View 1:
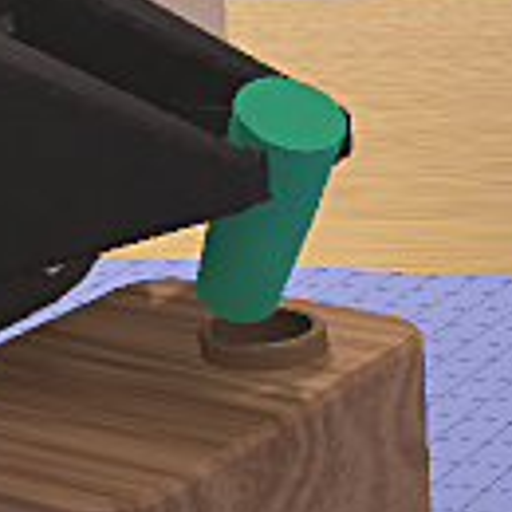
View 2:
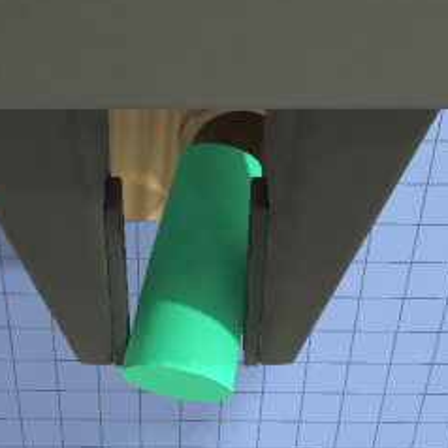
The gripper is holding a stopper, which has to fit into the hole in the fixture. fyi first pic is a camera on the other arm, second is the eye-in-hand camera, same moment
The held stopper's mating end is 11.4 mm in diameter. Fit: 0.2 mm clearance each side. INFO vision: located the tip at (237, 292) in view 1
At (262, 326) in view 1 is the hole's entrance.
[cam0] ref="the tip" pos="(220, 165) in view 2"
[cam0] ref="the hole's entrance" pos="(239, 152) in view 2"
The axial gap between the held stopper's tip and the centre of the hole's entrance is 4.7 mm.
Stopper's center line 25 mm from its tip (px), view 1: (288, 124)
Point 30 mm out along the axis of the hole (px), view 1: (245, 71)
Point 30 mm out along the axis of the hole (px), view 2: (250, 331)
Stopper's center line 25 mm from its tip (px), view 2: (179, 371)
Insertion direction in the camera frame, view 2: [0.00, -0.71, 0.70]
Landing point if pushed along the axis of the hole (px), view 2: (219, 141)
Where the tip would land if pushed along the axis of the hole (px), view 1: (239, 331)
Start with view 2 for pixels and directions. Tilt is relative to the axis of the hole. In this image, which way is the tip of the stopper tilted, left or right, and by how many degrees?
Right, 13 degrees
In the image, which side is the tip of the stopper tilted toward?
Right
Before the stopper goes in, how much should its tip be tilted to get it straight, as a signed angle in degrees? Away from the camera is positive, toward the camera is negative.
+26°
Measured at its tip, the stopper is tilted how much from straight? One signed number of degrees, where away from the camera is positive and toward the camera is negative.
-26°
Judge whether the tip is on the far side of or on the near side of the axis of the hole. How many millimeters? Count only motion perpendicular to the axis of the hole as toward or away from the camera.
Near side, 1.8 mm
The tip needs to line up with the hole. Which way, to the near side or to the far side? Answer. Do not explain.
Far side
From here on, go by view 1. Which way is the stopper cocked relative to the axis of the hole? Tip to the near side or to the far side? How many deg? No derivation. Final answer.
Far side, 24°
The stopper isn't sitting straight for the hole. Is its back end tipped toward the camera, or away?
Toward
